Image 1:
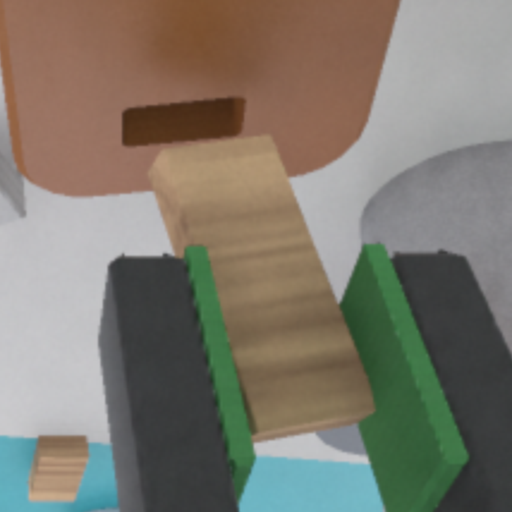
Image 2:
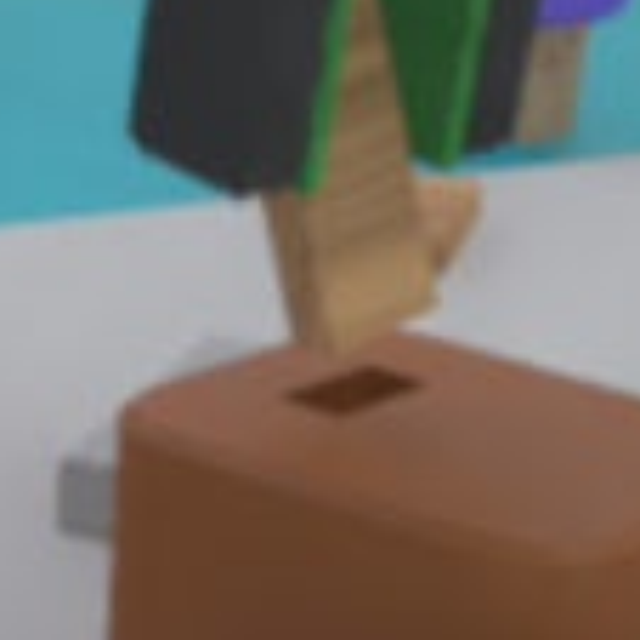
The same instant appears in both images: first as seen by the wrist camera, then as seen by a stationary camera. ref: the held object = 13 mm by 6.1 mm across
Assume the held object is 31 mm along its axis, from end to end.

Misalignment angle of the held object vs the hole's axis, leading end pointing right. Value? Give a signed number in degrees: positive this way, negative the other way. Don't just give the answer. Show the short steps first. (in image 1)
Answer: Leading end at (208, 154)
30 mm back along its center line: (304, 418)
If it were straight, that would be at (264, 402)
The difference has a component of 37.1 px right
At about 10.85 px/mm, that's 37.1 / 10.85 = 3.4 mm
Its tail end leans asin(3.4 / 30) = 7° that way, so its leading end points left
=> -7
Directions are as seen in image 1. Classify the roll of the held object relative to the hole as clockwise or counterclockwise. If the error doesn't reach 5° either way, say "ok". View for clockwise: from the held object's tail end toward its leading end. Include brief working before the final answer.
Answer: Across its leading end, its midline runs from (154, 162) to (262, 147)
Matched to the hole, that would run from (151, 168) to (265, 141)
So it's rolled about 13° clockwise
=> clockwise
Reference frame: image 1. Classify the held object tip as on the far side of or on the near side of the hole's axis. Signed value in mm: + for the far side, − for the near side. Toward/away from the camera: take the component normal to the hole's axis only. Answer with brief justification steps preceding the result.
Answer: Image 1: leading end at (208, 154), hole at (182, 122)
Image 2: leading end at (367, 327), hole at (354, 390)
Let g be the gap along the axis, d the offset away from image 1's camera, and s the offset to the right in image 1
s ≈ 2.1 mm
In image 1 it looks 4.2 mm out along the axis: 0.77 g + 0.64 d - 0.01 s = 4.2
In image 2 it looks 0.7 mm across the axis (right is positive): -0.91 d - 0.42 s = 0.7
Solving: g = 6.9 mm, d = -1.7 mm
=> -1.7
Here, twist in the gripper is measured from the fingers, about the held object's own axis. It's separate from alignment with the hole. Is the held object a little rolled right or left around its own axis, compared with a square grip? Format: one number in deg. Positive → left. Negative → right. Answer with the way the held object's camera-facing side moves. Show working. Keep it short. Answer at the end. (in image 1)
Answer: Across its leading end, its midline runs from (154, 162) to (262, 147)
Square in the fingers, that would run from (152, 165) to (264, 144)
So it's rolled about 7° right
=> -7
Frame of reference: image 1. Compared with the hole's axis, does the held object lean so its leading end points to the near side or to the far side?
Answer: near side
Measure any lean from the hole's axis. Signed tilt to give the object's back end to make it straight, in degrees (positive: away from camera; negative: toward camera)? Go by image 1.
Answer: -15°
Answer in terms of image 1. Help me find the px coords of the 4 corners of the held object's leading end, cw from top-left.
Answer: (162, 149), (272, 134), (252, 160), (146, 175)
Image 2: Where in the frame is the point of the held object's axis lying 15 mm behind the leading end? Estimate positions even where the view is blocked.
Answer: (332, 166)
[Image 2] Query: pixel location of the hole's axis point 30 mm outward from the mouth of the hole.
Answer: (379, 64)
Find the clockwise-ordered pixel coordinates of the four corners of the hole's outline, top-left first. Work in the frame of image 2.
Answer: (274, 397), (368, 364), (432, 383), (339, 417)
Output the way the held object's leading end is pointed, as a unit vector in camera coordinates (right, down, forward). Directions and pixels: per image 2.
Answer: [0.23, 0.92, 0.30]
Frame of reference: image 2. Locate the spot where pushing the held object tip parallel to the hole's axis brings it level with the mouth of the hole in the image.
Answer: (361, 400)
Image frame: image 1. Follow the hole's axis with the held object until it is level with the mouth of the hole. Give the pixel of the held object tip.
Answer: (198, 109)
